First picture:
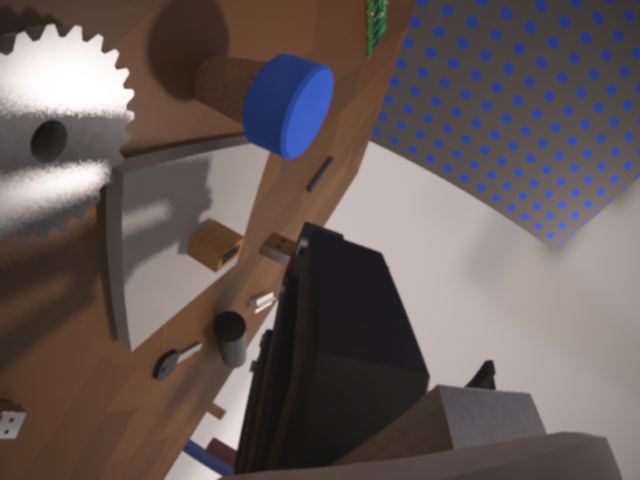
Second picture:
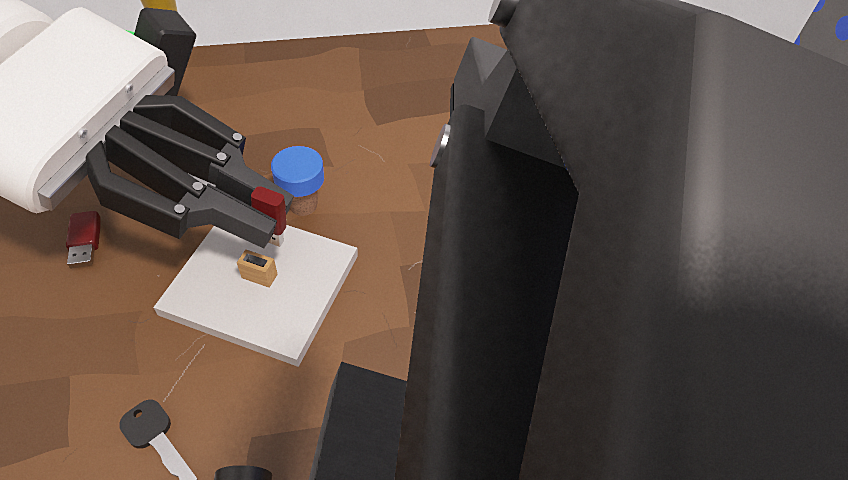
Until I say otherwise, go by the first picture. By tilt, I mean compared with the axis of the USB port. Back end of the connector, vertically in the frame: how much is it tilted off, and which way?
4°, up

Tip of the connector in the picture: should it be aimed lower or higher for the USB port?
higher

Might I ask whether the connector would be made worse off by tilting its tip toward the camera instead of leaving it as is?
Yes

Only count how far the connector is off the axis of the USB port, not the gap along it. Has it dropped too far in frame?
No

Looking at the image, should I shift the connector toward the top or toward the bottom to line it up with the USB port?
Shift it toward the bottom of the image.
